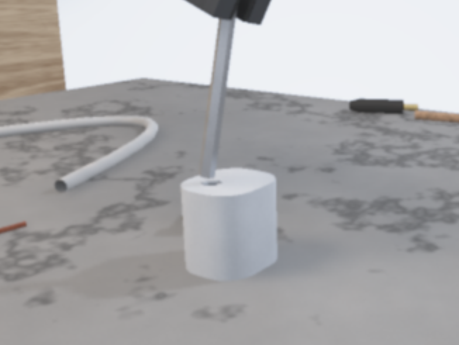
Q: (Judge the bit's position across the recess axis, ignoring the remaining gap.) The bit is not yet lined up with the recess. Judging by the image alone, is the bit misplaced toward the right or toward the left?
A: Toward the left
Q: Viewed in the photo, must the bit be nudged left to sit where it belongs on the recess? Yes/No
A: No
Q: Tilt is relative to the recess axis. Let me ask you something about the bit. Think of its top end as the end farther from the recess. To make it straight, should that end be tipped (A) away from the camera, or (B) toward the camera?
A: B
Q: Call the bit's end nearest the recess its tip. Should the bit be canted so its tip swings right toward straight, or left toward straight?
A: Right
